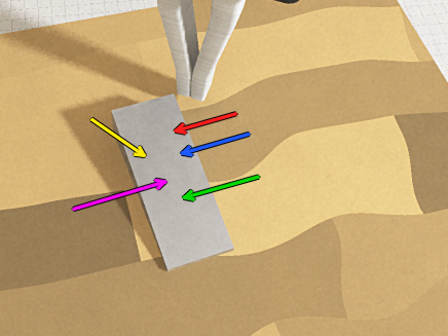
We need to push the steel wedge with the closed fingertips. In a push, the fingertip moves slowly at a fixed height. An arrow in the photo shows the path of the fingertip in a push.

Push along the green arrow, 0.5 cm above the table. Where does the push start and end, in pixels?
From (258, 176) to (184, 197)

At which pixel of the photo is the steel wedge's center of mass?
(163, 164)

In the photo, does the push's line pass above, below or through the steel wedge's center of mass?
Below it

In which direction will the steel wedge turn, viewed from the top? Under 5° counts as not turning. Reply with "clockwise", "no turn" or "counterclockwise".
clockwise
